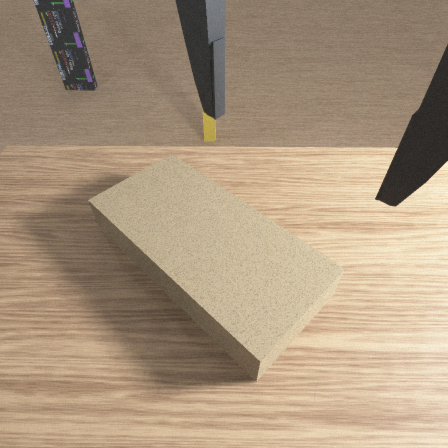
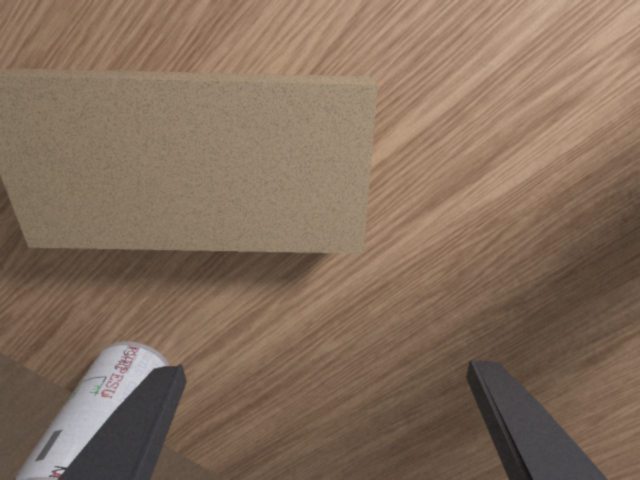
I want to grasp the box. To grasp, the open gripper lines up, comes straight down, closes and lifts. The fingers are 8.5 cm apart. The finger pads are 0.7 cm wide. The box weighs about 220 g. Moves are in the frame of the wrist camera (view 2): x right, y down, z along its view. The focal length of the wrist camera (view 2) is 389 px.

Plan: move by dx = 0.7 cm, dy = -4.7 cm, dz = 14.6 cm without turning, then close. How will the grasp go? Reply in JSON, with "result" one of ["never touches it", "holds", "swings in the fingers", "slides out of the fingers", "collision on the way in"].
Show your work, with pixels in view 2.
Open fingertips: [269, 229] and [395, 227]
Their height above the table: 2.2 cm
Way in: a finger hits the box at [265, 247].
Answer: {"result": "collision on the way in"}

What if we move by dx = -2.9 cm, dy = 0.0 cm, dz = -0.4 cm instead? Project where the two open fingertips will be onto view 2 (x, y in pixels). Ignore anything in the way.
[80, 378] and [373, 374]

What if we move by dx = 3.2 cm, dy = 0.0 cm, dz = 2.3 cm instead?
[296, 351] and [532, 347]

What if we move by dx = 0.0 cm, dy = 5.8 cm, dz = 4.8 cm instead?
[224, 471] and [424, 468]
